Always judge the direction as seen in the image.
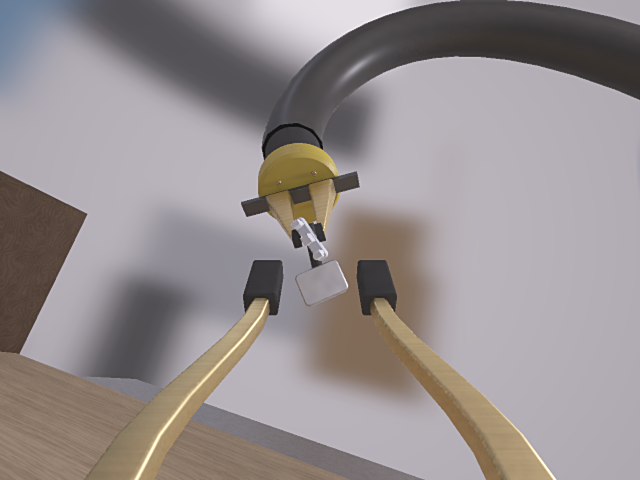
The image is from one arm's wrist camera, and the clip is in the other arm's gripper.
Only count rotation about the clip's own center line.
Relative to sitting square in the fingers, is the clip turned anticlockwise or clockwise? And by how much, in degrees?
Anticlockwise, 20.5 degrees

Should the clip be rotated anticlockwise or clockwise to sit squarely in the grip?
Clockwise
